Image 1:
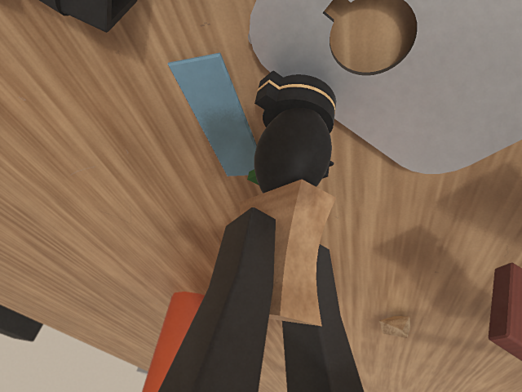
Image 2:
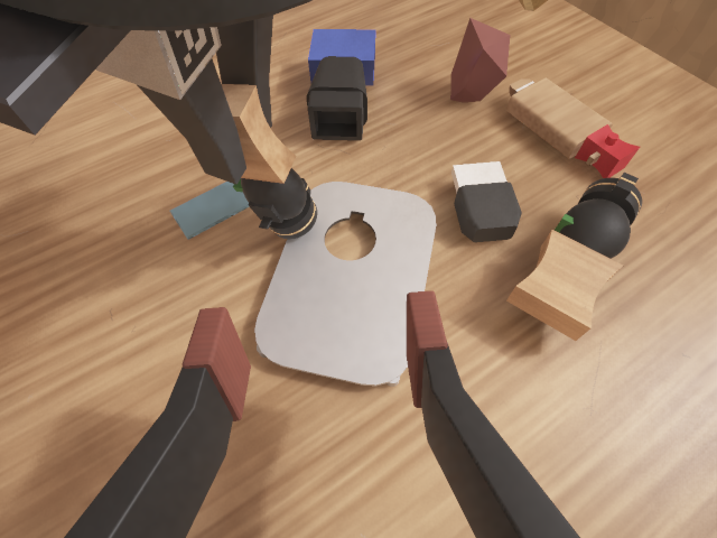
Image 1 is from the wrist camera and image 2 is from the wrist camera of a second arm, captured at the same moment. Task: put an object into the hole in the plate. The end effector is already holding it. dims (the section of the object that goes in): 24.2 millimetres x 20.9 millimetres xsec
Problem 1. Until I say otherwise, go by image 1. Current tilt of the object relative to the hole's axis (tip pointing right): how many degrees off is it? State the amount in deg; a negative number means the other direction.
1
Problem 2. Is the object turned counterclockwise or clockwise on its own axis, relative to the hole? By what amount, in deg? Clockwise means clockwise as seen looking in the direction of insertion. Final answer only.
6 deg clockwise
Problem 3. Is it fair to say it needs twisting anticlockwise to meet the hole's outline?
Yes
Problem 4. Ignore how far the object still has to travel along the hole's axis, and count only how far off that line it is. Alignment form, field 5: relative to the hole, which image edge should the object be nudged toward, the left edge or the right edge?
Right edge
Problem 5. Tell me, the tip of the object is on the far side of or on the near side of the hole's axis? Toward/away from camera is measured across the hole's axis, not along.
far side
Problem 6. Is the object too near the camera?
No
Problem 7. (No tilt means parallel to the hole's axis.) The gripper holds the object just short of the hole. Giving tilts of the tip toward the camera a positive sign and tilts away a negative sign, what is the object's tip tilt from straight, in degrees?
+14°
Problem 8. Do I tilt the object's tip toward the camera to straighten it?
No.
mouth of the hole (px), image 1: (371, 38)
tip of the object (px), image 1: (301, 98)
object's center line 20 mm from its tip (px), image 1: (291, 155)
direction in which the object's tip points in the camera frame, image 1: [0.19, -0.91, 0.38]
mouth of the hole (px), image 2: (350, 238)
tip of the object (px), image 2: (294, 218)
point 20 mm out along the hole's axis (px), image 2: (348, 207)
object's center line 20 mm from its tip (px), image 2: (274, 189)
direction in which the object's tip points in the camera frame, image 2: [0.25, 0.41, 0.88]
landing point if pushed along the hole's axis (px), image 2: (295, 222)
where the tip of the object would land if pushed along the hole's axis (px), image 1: (302, 93)
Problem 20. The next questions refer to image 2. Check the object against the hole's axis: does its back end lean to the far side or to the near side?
near side
